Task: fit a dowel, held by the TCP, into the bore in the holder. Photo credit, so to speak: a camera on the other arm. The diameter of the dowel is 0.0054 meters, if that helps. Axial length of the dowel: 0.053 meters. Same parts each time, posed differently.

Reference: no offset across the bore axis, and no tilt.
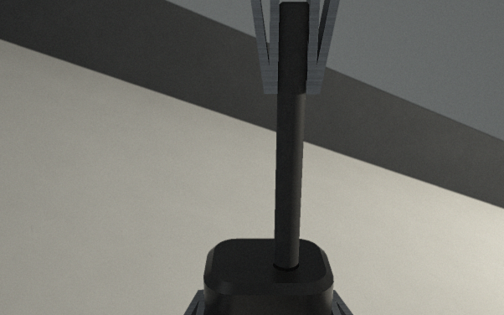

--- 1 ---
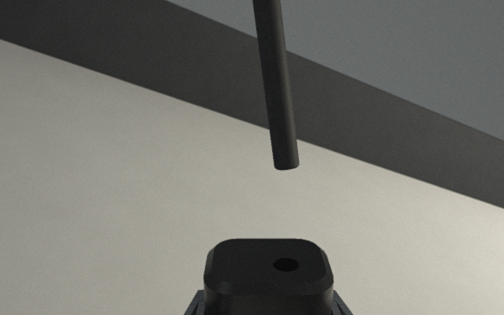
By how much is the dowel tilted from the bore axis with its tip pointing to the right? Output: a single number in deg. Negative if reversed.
9

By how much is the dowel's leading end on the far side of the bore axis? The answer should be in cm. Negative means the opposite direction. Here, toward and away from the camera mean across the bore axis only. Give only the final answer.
0.43

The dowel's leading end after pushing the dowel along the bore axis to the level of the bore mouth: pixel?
(284, 254)

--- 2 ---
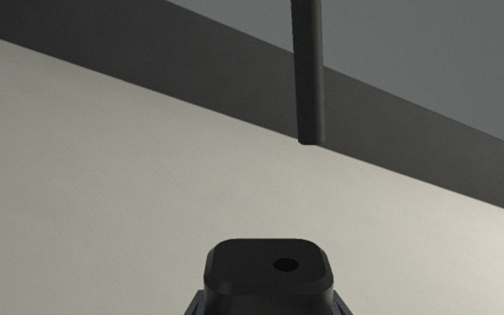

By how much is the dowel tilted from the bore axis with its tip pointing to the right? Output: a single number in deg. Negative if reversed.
5

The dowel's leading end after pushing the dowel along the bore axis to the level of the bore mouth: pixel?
(305, 265)

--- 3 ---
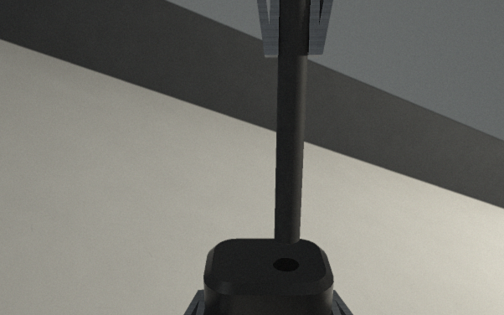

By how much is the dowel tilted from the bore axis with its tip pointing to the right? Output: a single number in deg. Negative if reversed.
0

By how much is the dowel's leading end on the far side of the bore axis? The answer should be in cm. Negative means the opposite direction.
-0.14

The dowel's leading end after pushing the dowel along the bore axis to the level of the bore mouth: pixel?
(286, 268)

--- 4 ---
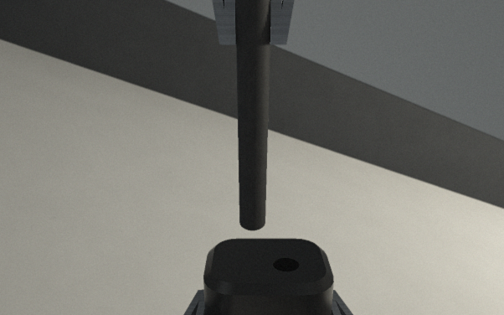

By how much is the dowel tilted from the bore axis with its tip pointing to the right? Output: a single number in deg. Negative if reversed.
-1

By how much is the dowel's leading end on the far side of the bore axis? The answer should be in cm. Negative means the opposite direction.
-0.16

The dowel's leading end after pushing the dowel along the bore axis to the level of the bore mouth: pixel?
(252, 267)

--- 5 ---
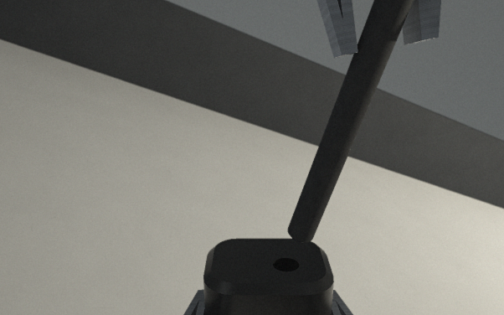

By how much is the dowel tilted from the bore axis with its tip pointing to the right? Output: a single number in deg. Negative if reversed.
-15

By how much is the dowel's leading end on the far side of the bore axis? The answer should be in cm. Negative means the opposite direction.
-0.53

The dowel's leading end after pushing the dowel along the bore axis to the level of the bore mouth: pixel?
(297, 278)

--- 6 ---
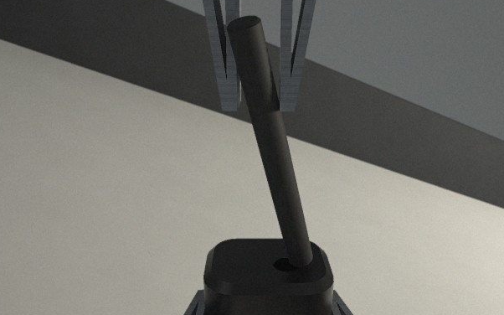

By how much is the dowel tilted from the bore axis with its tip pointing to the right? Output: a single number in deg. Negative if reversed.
11

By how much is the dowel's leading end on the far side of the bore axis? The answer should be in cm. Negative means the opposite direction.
0.11

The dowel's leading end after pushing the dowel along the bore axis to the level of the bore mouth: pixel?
(300, 262)

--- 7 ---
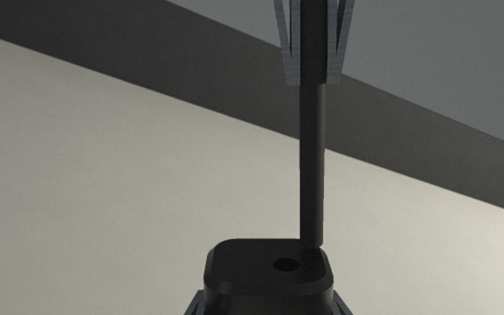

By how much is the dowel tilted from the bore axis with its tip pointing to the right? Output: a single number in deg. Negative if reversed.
2

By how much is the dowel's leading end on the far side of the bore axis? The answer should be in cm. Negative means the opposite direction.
0.80

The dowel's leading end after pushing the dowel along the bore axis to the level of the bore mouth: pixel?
(311, 248)
